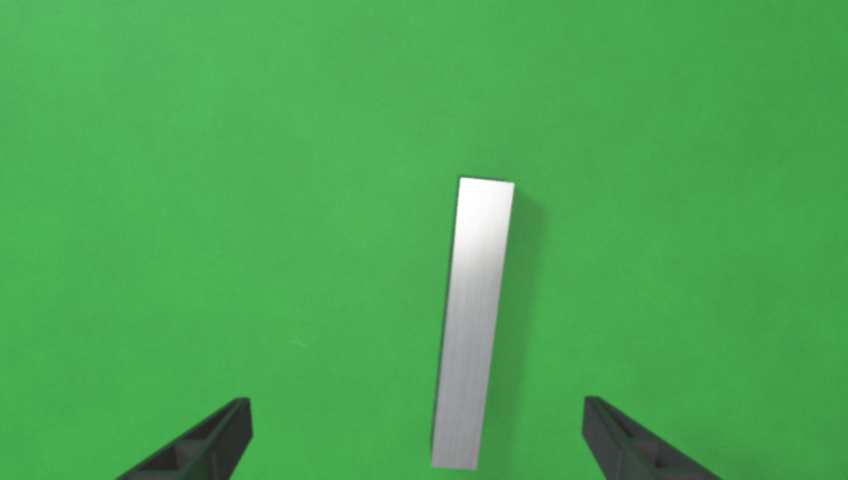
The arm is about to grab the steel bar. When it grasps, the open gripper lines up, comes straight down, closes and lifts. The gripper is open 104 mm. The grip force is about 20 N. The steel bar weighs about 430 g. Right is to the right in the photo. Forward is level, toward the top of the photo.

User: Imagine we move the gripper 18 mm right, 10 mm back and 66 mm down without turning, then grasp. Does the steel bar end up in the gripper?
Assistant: Yes
